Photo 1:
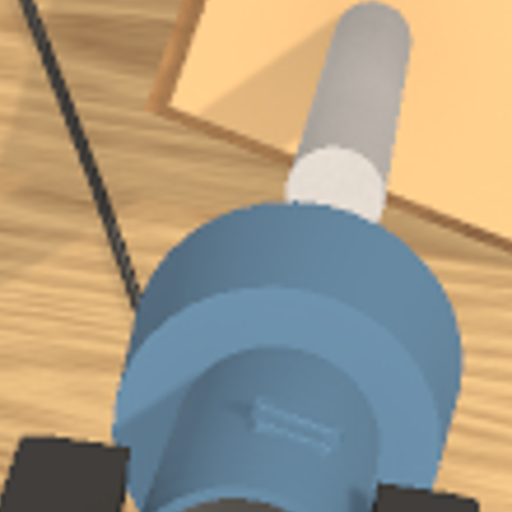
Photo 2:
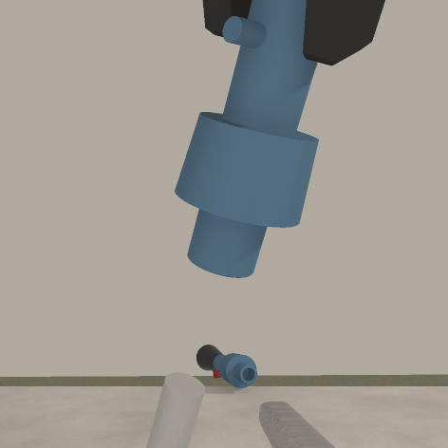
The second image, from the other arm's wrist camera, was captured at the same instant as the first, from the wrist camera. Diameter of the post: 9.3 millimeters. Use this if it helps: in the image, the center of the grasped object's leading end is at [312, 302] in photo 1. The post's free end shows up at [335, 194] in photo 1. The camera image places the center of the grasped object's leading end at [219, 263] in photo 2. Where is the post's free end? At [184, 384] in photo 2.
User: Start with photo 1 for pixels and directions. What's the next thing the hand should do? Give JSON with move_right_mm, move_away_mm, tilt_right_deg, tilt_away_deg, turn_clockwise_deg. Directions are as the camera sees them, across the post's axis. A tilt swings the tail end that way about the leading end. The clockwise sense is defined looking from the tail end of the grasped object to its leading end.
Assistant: {"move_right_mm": -0.2, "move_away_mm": 0.0, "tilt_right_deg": 0, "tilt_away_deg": 0, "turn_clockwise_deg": 0}
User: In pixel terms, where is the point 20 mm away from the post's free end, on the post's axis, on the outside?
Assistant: [319, 262]
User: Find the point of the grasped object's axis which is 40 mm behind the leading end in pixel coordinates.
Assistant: [261, 504]
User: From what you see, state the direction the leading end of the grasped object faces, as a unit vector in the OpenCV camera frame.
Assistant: [-0.08, -0.42, 0.91]
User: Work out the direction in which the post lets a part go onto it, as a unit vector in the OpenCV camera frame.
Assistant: [-0.08, -0.42, 0.90]
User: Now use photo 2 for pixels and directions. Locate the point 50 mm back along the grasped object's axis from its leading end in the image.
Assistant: [289, 12]
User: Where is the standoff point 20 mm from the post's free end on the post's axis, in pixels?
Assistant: [207, 305]
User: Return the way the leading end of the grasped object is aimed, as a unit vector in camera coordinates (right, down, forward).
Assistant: [-0.20, 0.93, 0.31]
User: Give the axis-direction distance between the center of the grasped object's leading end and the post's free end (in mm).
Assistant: 30.0 mm
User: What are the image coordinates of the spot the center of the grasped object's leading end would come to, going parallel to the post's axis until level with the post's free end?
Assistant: [185, 385]
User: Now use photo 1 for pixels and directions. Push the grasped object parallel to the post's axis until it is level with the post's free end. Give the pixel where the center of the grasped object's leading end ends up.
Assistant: [337, 195]
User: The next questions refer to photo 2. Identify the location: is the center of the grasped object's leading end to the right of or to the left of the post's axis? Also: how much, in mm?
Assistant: Right, 0.2 mm
